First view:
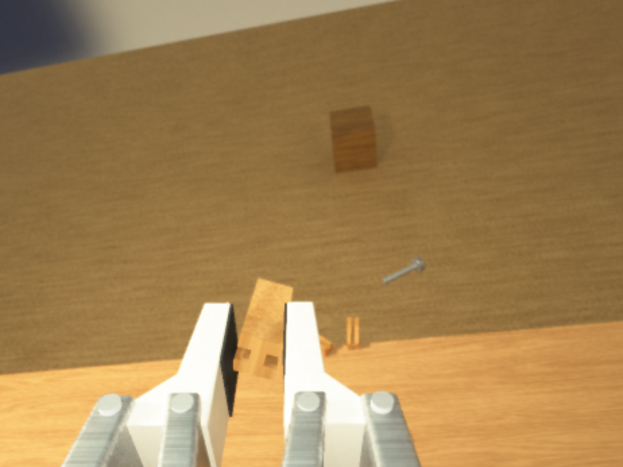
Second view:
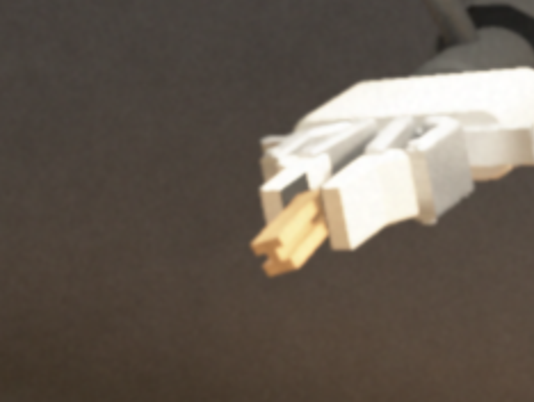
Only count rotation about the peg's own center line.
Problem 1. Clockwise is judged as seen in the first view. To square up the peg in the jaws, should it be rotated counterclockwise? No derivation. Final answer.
yes
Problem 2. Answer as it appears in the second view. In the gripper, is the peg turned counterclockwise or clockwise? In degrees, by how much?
counterclockwise, 16°
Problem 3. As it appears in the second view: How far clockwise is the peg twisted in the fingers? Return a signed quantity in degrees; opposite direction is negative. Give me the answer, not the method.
-16
